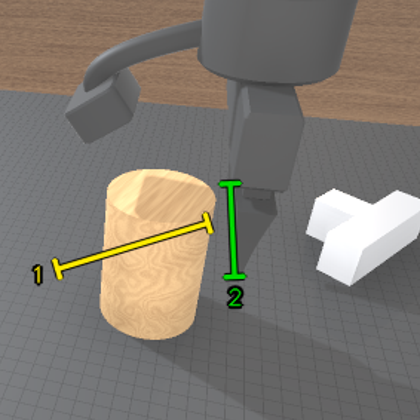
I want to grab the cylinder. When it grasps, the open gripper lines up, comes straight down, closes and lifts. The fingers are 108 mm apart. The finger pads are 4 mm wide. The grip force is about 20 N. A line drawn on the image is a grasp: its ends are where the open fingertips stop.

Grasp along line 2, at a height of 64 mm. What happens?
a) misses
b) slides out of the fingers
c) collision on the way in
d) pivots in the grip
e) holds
a
